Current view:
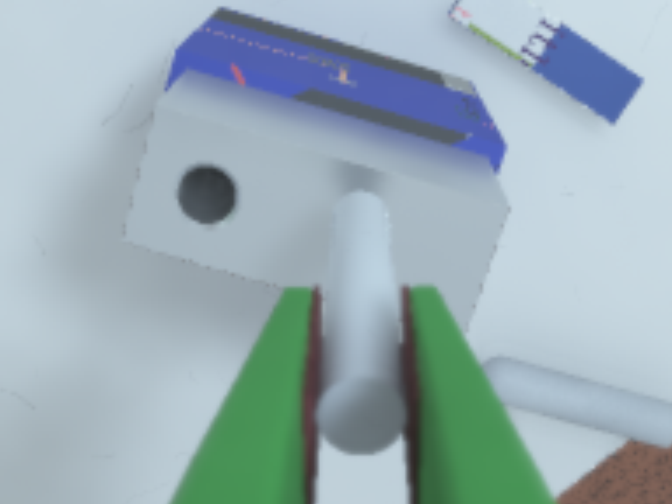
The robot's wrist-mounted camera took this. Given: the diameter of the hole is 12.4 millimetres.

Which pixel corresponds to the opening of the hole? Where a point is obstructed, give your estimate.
(206, 196)
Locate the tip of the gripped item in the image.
(360, 217)
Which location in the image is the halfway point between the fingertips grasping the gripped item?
(361, 341)
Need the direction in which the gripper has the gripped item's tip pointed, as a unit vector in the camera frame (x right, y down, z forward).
[0.00, -0.23, 0.97]
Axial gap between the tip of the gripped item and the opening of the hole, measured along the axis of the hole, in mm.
16.1 mm
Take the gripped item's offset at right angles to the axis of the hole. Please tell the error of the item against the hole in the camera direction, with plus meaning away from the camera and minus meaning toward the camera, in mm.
-7.9 mm
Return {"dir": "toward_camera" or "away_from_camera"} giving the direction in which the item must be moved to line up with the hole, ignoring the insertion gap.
{"dir": "away_from_camera"}
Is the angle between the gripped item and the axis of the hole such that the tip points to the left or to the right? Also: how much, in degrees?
0.0°
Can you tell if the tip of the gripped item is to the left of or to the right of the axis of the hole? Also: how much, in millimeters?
Right, 30.7 mm
